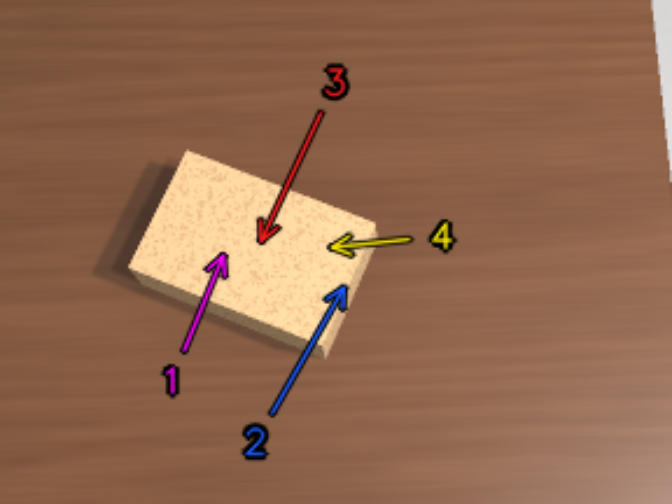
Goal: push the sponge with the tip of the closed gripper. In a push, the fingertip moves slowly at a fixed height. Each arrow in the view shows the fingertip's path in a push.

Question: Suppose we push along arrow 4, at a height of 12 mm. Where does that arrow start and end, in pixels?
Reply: From (409, 239) to (332, 247)

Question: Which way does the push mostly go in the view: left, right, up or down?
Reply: left

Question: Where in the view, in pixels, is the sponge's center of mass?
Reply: (256, 254)

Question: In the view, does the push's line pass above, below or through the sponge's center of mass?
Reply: Through it

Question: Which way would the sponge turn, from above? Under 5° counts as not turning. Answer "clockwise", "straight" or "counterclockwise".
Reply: straight
